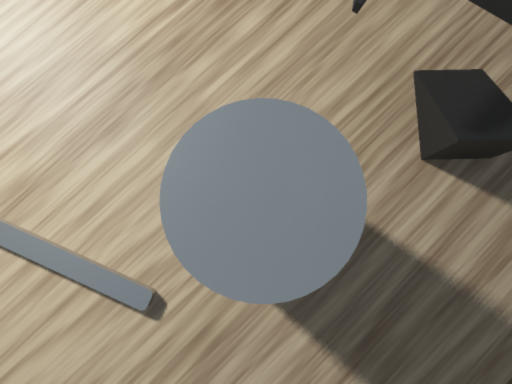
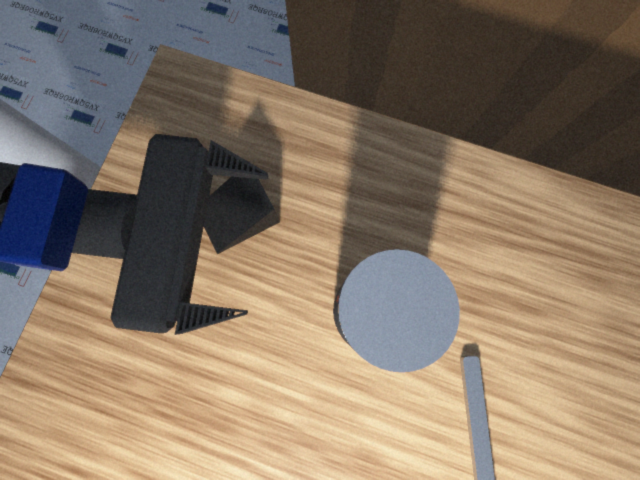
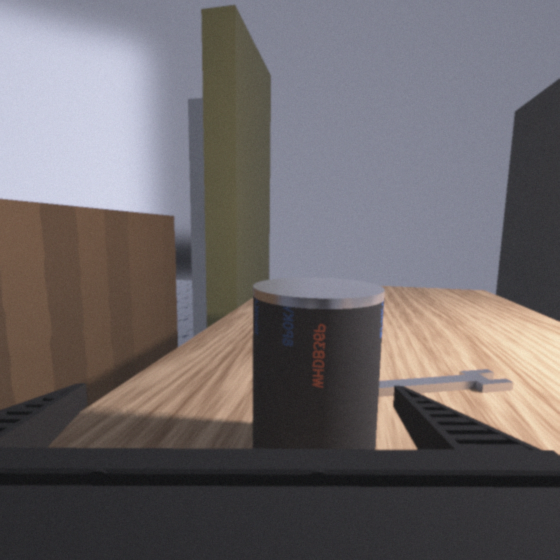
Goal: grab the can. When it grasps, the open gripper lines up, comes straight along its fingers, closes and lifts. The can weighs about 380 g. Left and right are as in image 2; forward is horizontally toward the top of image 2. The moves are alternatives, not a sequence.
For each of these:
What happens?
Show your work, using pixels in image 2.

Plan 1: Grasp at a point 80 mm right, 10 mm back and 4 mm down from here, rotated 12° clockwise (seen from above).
Open fingertips: (354, 322) and (394, 196)
Their height above the table: 88 mm
Way in: a finger hits the can at (338, 317).
Answer: A finger hits the can on the way in.

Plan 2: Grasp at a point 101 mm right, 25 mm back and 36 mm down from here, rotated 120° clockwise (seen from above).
Open fingertips: (347, 246) and (447, 319)
Their height above the table: 56 mm
Way in: clear.
The fingers overlap it by 15 mm from their tips.
They meet a corner or a slope.
That's too steep for friction to hold.
Answer: It slips out as the fingers close.
